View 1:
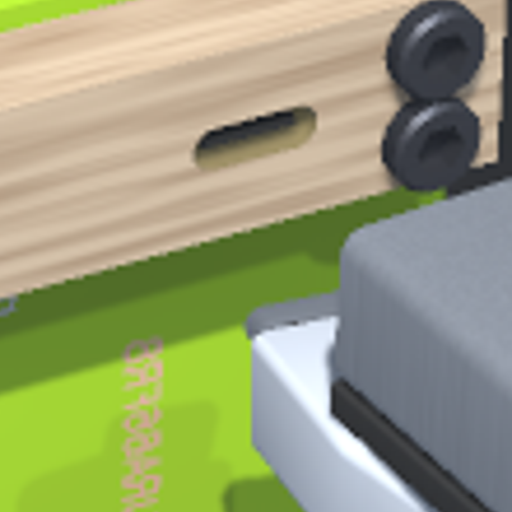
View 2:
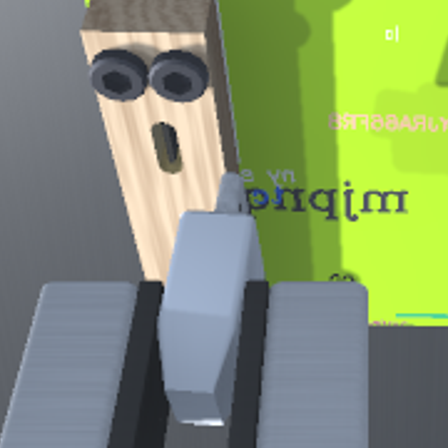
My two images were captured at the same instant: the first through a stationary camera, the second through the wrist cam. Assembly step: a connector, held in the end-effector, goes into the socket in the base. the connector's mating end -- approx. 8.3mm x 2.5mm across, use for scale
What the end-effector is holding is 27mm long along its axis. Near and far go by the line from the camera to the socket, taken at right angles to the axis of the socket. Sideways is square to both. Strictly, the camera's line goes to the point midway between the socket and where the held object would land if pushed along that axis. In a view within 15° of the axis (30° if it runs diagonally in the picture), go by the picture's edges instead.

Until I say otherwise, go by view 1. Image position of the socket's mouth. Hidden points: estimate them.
[255, 138]
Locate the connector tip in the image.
[305, 313]
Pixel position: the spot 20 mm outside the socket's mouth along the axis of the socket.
[426, 296]
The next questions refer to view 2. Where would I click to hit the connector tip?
[235, 192]
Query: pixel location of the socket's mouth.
[167, 148]
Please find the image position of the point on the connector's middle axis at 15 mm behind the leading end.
[213, 305]
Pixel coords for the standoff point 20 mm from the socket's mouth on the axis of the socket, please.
[139, 282]
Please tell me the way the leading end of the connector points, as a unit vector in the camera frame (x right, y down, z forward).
[0.08, -0.83, 0.54]
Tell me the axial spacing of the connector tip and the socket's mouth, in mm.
6.7 mm
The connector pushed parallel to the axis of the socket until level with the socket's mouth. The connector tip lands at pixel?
[241, 150]
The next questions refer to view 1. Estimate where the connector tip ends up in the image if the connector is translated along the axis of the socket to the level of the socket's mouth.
[251, 260]
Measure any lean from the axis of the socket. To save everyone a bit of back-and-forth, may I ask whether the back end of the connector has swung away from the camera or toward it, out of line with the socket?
Toward
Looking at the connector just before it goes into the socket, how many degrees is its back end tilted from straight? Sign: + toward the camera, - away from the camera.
+7°
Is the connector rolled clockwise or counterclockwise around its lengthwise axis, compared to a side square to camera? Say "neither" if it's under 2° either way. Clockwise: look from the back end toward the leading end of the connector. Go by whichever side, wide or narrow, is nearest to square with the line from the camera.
clockwise
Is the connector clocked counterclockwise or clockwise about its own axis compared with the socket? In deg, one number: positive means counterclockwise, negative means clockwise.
0
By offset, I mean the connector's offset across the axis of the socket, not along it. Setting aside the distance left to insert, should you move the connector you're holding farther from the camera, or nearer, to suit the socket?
Nearer
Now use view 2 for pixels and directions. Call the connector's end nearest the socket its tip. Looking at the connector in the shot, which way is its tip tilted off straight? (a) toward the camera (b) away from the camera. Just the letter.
a
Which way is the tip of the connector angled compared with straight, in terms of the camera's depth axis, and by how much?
Toward the camera, 8°
